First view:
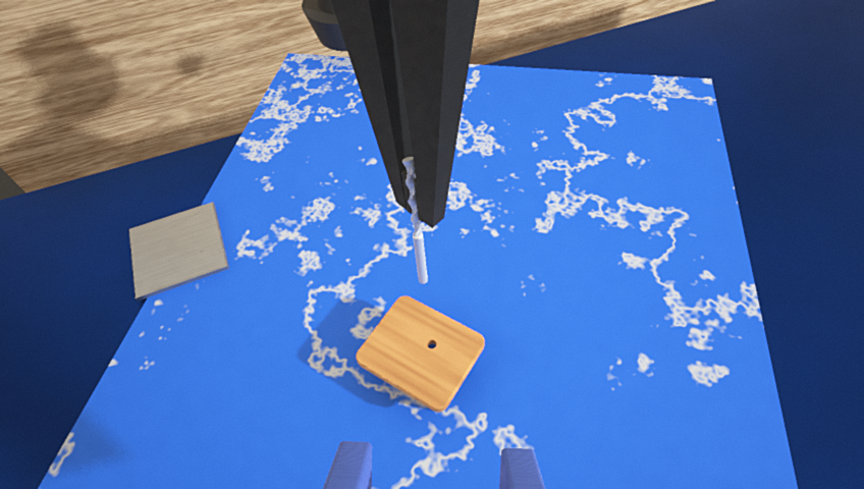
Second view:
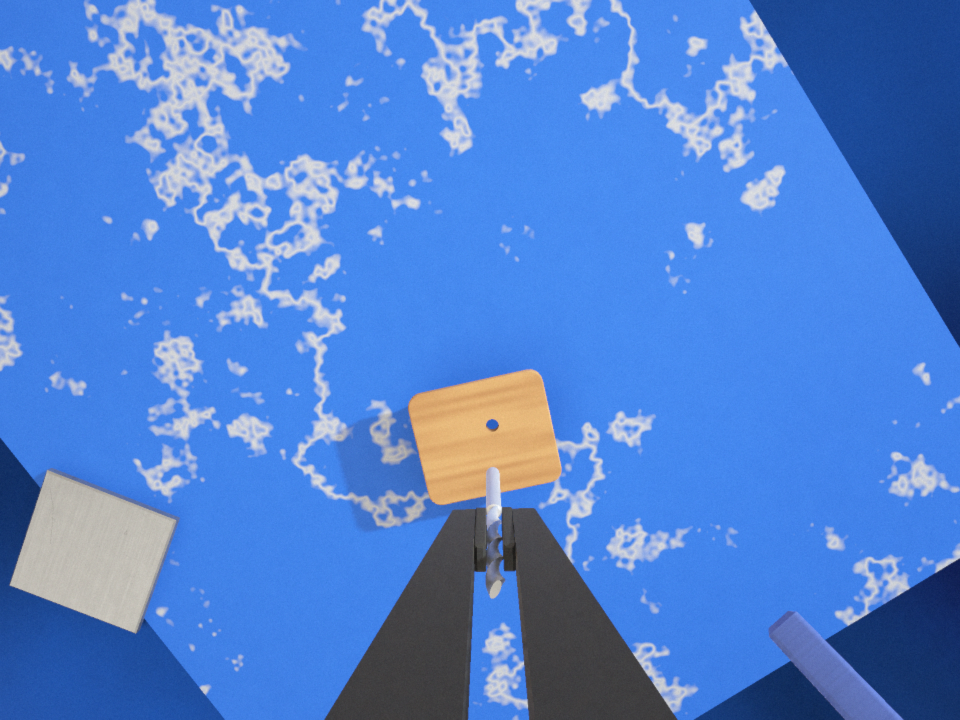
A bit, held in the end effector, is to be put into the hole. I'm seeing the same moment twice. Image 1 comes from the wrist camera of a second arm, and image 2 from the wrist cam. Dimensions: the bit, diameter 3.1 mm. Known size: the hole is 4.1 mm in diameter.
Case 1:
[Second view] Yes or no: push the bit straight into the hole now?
Yes. It's lined up and straight, so push it straight in.
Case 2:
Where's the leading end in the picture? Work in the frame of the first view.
(423, 280)
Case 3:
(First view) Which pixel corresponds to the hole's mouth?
(431, 344)
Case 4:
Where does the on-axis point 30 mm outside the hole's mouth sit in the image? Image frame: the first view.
(427, 307)
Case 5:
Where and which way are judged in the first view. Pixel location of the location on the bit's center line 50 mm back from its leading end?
(410, 177)
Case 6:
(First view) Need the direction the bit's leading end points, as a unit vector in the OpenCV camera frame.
[0.05, 0.60, 0.80]
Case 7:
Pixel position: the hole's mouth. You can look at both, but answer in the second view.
(492, 425)
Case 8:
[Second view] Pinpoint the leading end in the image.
(492, 473)
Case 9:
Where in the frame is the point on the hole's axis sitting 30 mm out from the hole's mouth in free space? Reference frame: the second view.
(493, 451)
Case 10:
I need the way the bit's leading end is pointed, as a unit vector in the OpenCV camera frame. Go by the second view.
[0.01, -0.13, 0.99]
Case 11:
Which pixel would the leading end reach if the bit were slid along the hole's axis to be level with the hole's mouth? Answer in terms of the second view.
(491, 426)
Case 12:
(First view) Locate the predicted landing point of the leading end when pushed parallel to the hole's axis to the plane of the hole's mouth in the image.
(431, 344)
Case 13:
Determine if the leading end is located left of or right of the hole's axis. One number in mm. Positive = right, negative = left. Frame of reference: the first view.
0
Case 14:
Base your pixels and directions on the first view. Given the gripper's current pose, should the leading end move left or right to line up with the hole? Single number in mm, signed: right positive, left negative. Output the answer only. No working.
0
